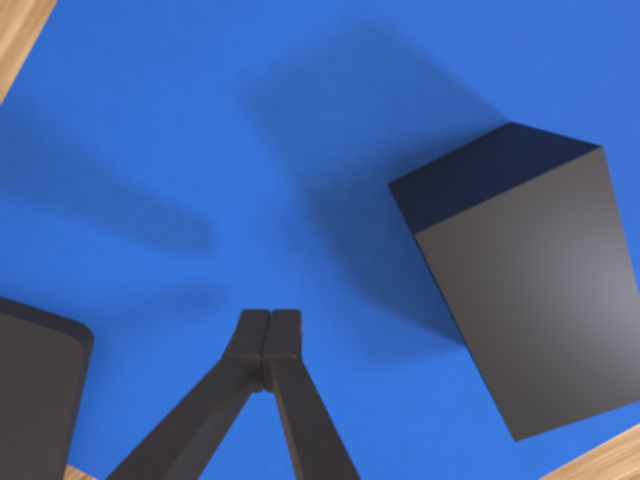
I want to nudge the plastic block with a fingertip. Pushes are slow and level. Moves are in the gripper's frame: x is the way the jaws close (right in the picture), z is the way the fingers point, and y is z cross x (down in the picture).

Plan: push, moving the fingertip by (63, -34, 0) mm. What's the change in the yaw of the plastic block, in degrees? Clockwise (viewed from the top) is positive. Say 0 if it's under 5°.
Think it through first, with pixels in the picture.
The push goes from (272, 326) to (479, 234).
In the picture, it goes mostly right.
The center of mass is at (512, 279). Projected to the push's height, it's at (523, 291).
The push's line passes above the center of mass.
Pushing right, above the center of mass, turns it clockwise.
Answer: 28
